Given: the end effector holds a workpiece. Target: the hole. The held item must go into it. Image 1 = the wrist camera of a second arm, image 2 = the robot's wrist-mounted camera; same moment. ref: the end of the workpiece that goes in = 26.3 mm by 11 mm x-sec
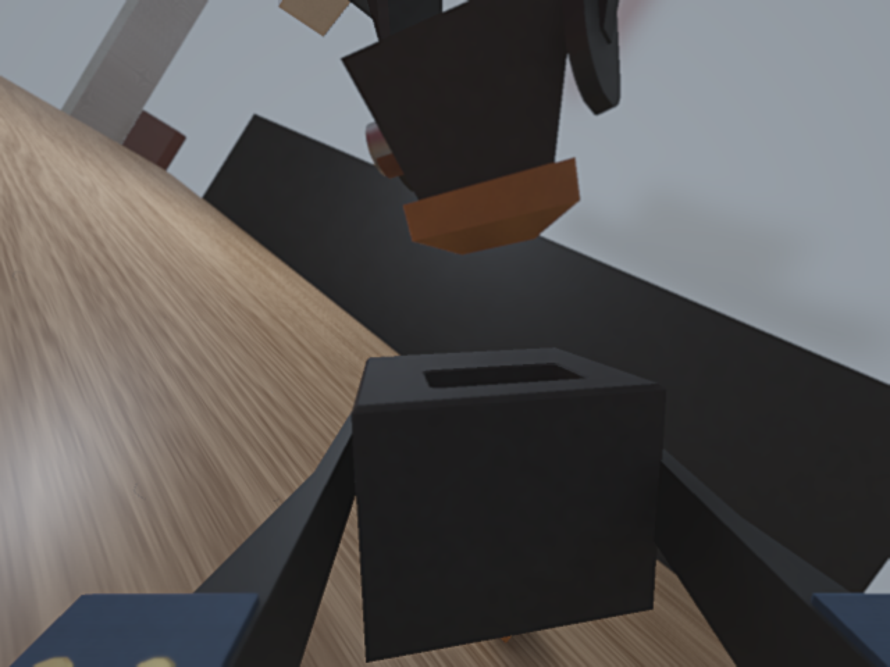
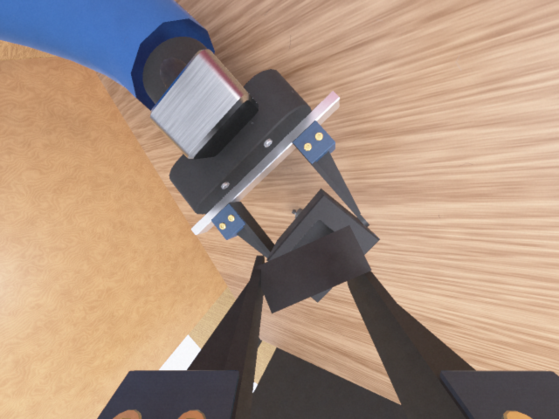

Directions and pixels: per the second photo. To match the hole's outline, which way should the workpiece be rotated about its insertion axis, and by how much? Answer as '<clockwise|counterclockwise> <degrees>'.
counterclockwise 25
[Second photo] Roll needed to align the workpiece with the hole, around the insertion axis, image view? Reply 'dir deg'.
ccw 25
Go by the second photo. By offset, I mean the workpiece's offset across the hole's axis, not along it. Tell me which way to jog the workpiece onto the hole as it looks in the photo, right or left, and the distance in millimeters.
Right, 1 millimeter
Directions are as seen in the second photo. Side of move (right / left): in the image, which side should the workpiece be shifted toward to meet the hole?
Right
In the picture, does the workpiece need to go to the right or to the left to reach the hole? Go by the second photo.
It needs to go to the right.
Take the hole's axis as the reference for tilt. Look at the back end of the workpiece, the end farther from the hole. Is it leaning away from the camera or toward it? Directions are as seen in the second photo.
Toward it
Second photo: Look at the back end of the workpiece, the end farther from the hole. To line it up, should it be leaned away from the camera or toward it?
Away
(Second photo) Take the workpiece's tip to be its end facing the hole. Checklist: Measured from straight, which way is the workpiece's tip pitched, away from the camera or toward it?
The tip is pitched 16° away from the camera.
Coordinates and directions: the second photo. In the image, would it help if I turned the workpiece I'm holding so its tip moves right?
Yes
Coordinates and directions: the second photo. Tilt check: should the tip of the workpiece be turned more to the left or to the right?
right
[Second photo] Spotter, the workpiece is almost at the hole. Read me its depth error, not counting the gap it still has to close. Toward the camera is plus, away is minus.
+2 mm
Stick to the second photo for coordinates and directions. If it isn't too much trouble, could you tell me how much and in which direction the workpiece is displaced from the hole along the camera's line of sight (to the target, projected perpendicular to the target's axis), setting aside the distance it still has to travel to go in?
2 mm toward the camera
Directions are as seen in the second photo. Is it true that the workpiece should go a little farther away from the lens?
Yes
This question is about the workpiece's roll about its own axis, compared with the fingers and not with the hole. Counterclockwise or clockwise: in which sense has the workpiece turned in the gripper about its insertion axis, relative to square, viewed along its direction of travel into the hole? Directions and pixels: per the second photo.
Counterclockwise
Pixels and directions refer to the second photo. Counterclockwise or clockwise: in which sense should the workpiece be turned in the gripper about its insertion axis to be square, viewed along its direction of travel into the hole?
Clockwise
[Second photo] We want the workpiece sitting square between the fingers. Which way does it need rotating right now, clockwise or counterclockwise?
It needs rotating clockwise, by 24°.
